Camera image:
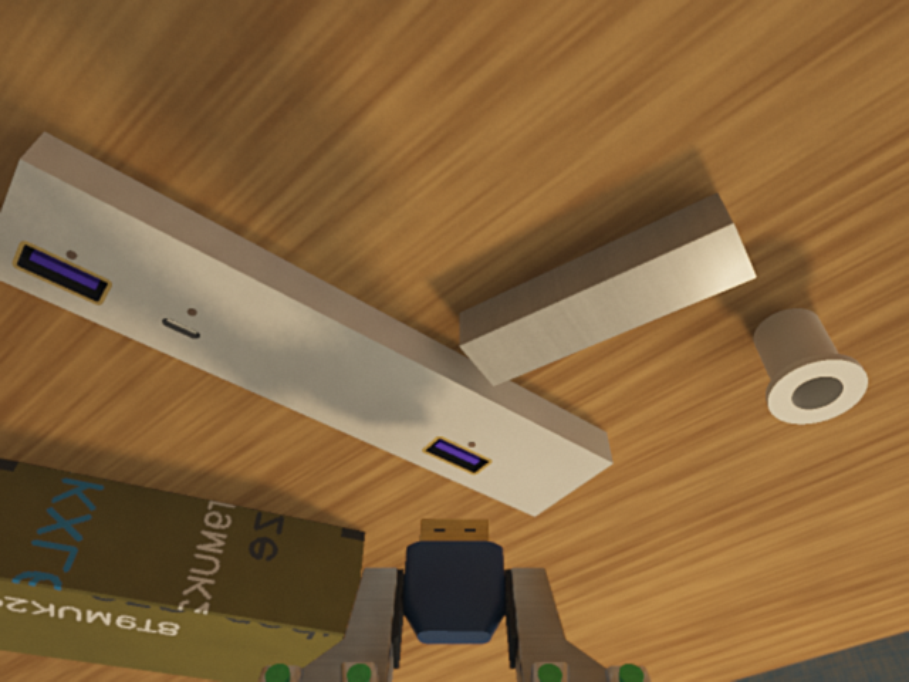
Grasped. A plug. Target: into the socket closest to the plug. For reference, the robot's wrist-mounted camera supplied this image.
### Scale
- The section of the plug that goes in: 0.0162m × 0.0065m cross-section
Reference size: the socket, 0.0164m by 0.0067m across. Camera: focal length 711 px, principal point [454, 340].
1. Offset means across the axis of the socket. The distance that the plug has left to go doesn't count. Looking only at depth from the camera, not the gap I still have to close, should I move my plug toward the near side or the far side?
Toward the near side.
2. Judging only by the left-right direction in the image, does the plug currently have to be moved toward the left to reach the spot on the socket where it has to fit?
No
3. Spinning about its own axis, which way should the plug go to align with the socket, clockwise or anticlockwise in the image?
It should go clockwise.
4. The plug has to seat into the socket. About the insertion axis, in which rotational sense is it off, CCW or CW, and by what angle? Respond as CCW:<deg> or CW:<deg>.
CCW:37
